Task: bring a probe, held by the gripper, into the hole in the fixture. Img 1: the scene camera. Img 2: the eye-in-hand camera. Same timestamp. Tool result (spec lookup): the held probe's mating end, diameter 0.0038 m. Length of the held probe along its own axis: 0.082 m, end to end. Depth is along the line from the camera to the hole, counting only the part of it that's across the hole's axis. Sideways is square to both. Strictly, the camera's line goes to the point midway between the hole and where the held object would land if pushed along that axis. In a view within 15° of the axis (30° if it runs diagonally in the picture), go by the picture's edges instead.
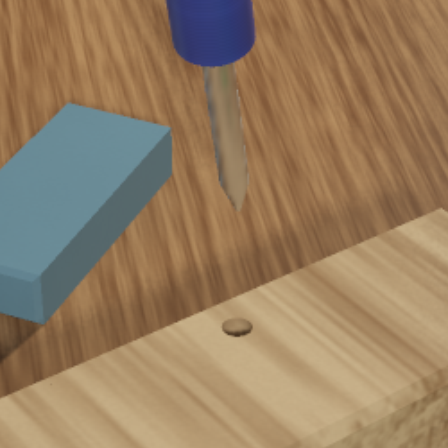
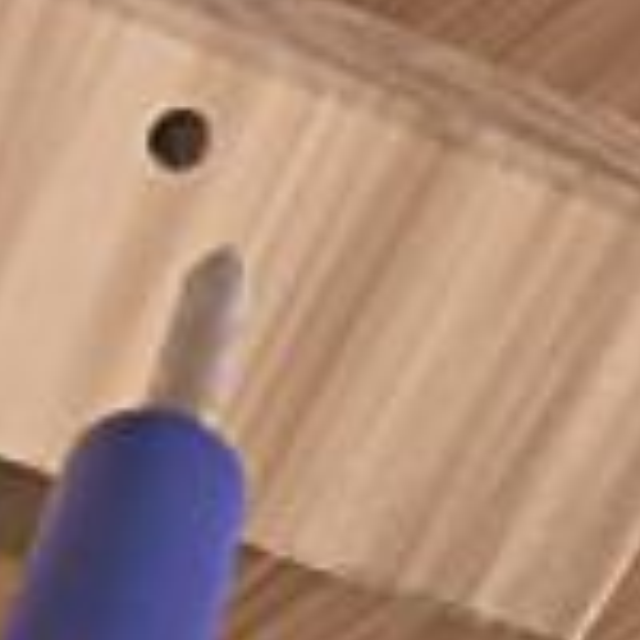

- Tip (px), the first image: (238, 210)
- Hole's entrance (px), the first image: (237, 327)
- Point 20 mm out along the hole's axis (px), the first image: (238, 204)
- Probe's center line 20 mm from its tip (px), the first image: (223, 101)
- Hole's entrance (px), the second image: (179, 139)
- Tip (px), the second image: (228, 247)
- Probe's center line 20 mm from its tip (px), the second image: (181, 400)
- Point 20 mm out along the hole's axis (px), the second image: (231, 251)
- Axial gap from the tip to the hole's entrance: 19.1 mm
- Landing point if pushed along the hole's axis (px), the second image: (179, 140)
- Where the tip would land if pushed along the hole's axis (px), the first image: (237, 327)
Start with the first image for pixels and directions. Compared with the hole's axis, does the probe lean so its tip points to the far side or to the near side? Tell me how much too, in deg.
16° to the far side
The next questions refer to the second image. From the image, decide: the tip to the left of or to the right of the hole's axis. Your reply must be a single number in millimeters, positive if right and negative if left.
-0.1
